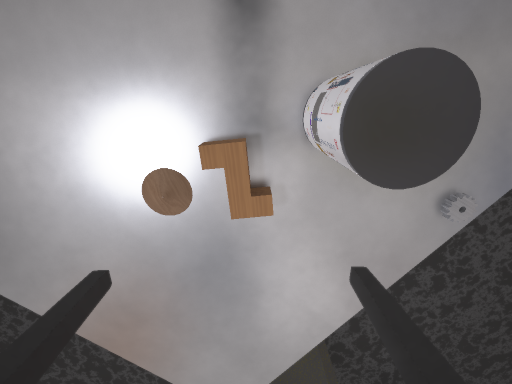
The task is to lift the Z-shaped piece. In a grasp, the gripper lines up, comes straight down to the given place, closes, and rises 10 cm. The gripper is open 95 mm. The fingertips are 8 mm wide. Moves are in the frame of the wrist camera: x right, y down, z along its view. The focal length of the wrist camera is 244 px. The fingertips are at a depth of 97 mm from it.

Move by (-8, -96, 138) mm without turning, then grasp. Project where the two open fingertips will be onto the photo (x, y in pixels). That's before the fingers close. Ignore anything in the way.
(188, 127) and (287, 126)

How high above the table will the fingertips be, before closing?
3 mm

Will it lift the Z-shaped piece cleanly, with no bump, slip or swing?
No

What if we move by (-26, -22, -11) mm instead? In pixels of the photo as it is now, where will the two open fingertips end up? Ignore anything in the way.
(17, 226) and (289, 223)

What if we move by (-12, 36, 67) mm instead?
(151, 296) and (293, 294)

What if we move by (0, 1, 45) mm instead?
(156, 251) and (320, 248)

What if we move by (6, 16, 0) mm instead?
(124, 319) and (364, 314)

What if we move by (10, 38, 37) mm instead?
(168, 323) and (341, 320)

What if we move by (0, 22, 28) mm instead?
(143, 301) and (329, 298)

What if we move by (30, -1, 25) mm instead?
(200, 258) and (389, 255)

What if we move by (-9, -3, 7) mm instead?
(99, 263) and (323, 260)
